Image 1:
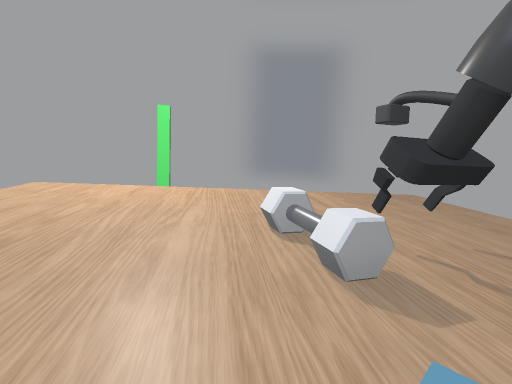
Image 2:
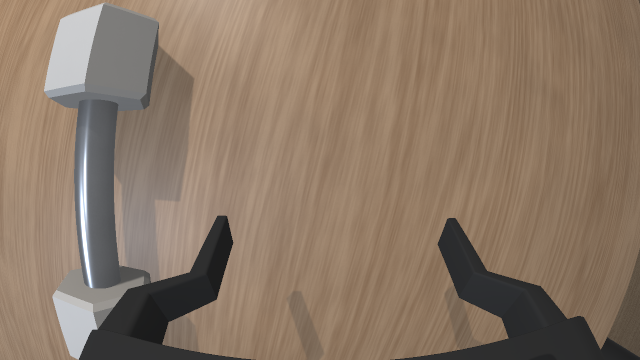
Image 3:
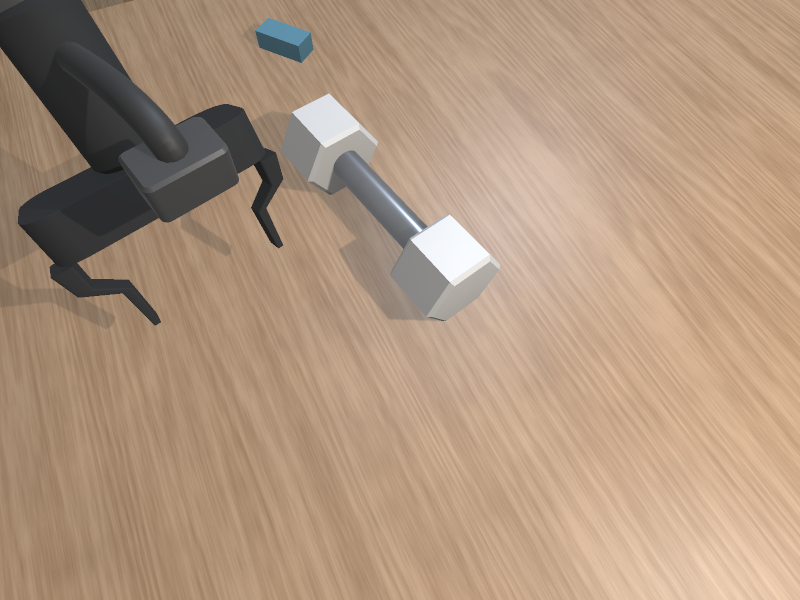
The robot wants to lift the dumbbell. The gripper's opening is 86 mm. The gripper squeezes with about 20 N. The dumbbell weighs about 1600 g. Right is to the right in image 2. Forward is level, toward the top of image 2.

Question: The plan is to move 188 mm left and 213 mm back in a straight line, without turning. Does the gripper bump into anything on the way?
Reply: Yes.
